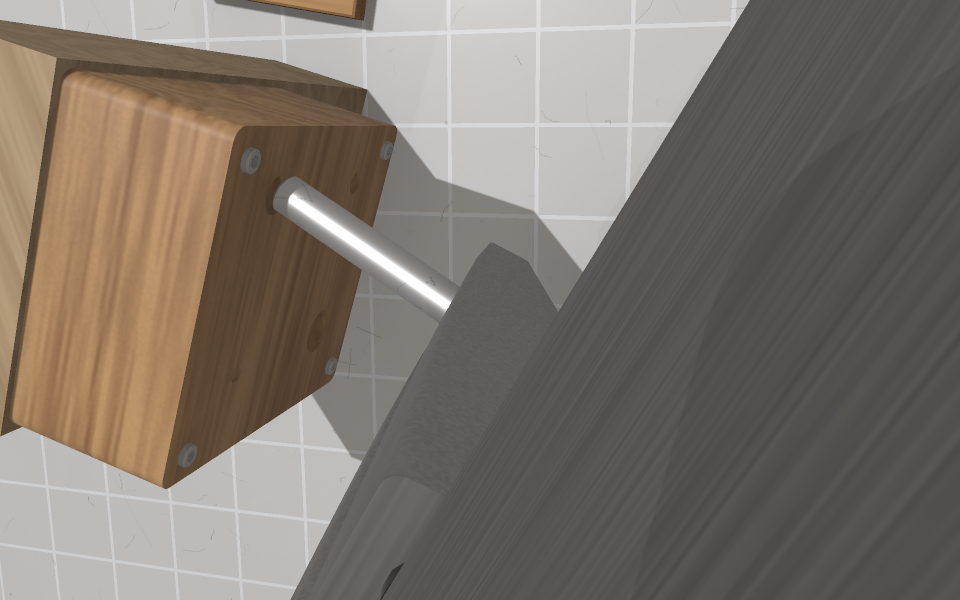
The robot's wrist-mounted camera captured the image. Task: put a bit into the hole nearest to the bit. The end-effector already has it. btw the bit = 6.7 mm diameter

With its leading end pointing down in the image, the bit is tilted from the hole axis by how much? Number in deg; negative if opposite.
-14

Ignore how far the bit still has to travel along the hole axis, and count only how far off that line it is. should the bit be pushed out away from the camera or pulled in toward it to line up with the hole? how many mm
pushed out away from the camera, 3.3 mm

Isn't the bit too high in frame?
Yes

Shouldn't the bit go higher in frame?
No

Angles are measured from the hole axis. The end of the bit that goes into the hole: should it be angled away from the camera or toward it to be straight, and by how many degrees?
Toward the camera, 3°

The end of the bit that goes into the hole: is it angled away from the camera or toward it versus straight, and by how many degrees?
Away from the camera, 3°
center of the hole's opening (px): x=276, y=195
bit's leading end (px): x=283, y=191
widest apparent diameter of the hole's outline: 42 px
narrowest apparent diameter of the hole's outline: 19 px
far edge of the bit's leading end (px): x=290, y=194
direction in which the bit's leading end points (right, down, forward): [-0.81, -0.55, 0.22]
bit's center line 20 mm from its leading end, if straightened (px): x=390, y=228
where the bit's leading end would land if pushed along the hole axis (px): x=270, y=187
